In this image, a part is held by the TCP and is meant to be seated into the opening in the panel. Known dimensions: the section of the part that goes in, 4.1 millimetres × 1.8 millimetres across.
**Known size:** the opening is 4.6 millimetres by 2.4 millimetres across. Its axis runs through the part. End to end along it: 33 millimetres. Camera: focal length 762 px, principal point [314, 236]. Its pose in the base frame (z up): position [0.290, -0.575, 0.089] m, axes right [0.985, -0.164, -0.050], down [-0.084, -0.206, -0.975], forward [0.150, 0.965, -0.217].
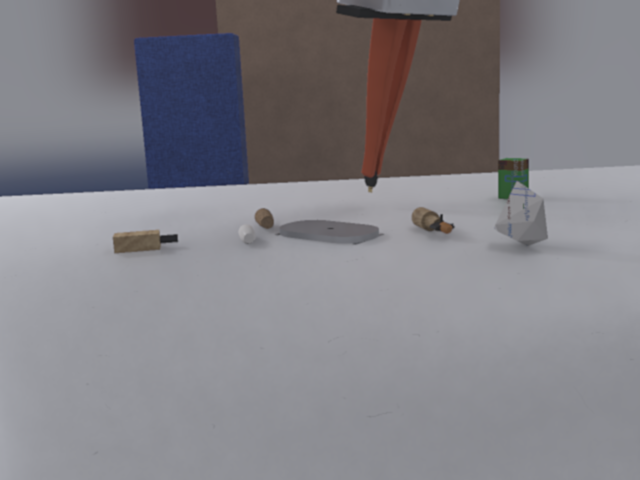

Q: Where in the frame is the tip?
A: [370, 192]
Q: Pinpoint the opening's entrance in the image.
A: [330, 228]
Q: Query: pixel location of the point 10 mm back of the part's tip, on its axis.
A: [370, 180]
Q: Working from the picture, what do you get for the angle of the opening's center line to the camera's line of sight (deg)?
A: 78°
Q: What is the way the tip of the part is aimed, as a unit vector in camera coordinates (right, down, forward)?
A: [-0.02, 0.93, 0.36]
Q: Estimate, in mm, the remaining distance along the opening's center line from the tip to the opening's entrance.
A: 7.6 mm
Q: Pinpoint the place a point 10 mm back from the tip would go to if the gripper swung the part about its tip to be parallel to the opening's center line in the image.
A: [369, 180]
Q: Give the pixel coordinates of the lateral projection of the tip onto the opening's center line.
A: [329, 217]
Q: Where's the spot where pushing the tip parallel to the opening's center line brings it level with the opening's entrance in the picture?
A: [370, 201]
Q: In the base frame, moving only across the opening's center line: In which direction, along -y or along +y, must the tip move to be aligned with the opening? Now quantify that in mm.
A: Can't tell exactly from this view: probably between 96.0 mm -y and 84.0 mm -y. A closer look or another angle would help.
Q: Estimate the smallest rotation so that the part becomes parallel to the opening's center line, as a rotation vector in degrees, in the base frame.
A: [-9, -2, 0]
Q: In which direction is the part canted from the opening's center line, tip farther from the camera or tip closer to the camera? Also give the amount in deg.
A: Can't tell exactly from this view: probably between 5° closer and 36° farther. I'd look again from closer, or from another side.
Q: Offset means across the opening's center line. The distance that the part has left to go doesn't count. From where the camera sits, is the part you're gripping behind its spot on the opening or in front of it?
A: Behind
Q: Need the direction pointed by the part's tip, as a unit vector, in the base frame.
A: [-0.04, 0.16, -0.99]
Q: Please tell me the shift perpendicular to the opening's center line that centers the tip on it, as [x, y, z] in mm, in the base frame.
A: [-50.6, -91.3, 0.0]
